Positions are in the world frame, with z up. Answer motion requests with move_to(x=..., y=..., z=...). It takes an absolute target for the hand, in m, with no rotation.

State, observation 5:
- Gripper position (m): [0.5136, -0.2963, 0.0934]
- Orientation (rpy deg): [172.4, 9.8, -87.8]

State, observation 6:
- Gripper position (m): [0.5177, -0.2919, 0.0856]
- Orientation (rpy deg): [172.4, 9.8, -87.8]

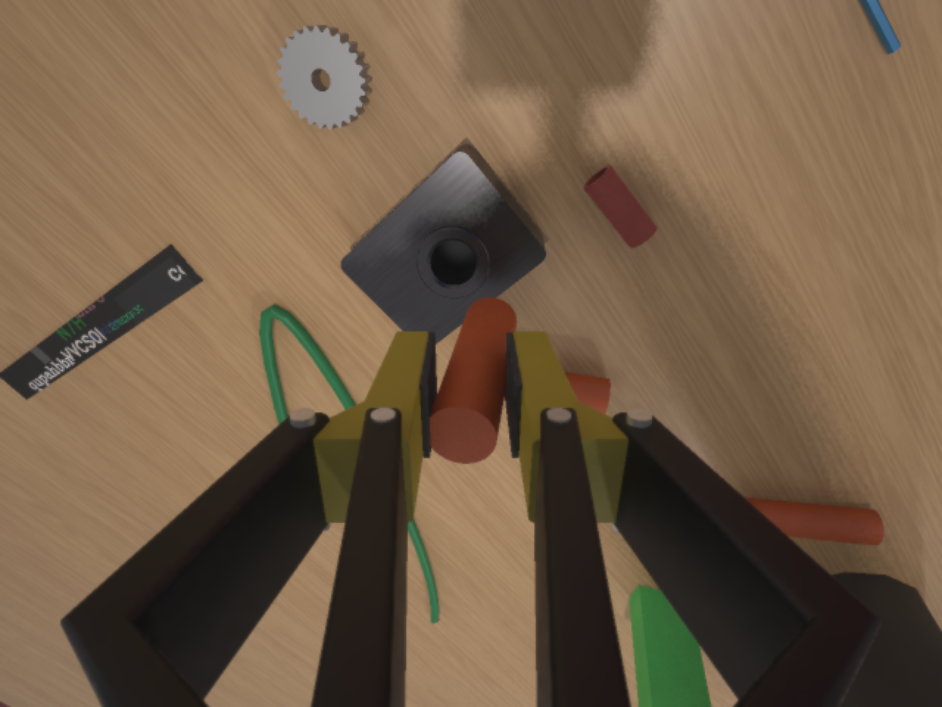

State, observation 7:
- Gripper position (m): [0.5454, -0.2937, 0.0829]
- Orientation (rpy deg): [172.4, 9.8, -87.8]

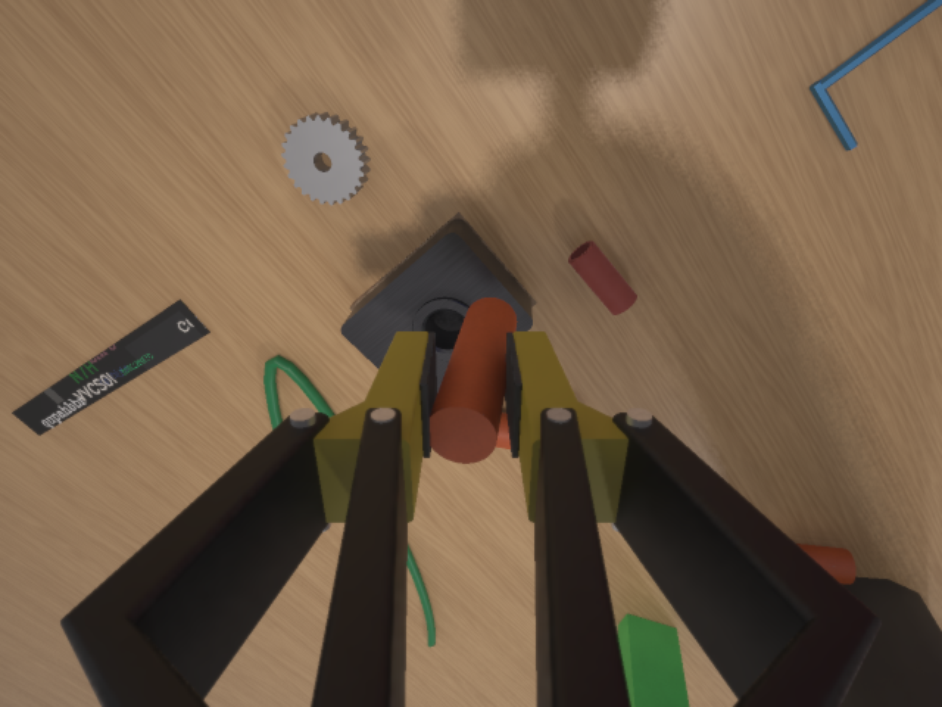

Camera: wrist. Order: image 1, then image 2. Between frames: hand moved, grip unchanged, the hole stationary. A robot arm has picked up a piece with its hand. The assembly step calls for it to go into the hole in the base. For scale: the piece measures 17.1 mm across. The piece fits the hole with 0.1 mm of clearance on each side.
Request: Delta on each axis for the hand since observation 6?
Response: [0.0277, -0.0018, -0.0027]
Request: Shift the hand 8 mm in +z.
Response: move_to(x=0.5454, y=-0.2937, z=0.0909)
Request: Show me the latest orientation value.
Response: [172.4, 9.8, -87.8]
